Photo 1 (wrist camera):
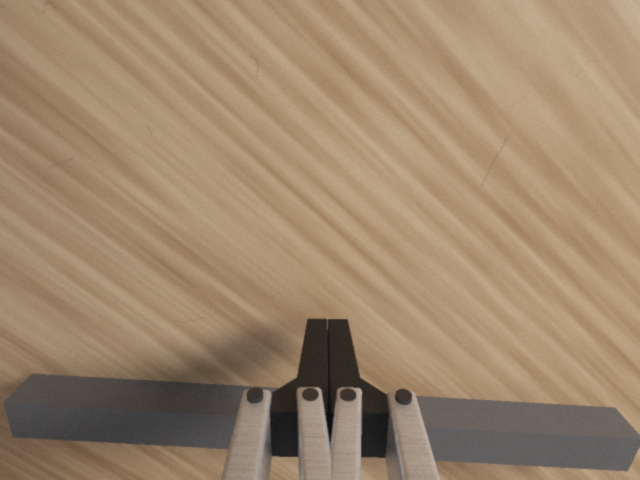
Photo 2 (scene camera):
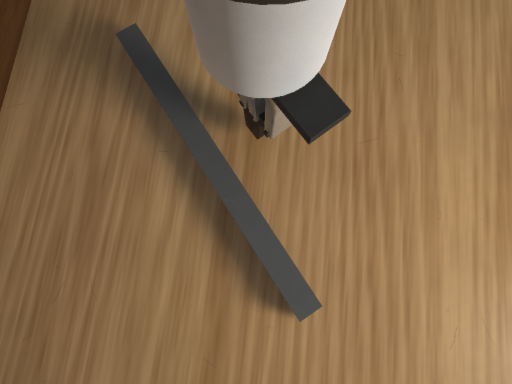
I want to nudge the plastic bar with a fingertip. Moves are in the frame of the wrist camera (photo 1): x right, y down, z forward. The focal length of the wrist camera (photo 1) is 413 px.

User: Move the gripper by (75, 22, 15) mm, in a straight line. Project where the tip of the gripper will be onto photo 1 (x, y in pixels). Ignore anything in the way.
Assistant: (508, 382)

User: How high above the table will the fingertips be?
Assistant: 6 mm

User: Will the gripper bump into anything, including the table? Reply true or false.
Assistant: false

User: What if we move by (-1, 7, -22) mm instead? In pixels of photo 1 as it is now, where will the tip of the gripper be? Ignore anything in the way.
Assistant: (324, 373)

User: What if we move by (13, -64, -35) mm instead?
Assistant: (372, 147)
